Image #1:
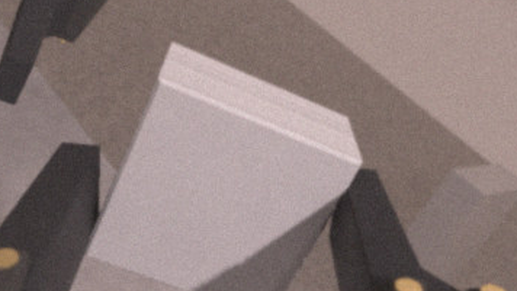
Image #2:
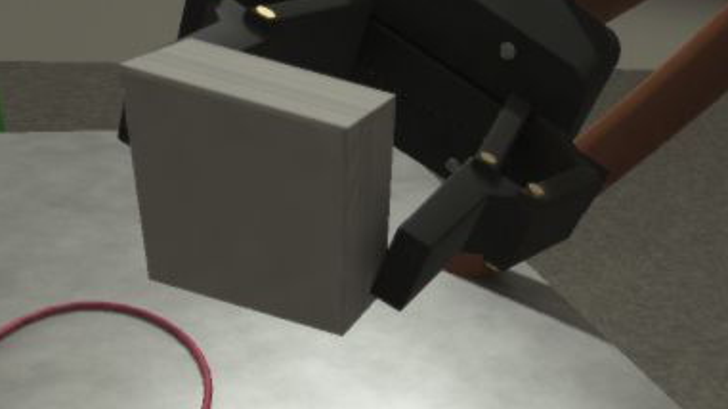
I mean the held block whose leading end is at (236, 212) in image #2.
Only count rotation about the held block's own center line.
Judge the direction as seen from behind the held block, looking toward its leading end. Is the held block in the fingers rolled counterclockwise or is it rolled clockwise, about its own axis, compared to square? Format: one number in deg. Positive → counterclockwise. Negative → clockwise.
-19
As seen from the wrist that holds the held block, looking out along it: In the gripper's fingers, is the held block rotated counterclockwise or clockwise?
clockwise
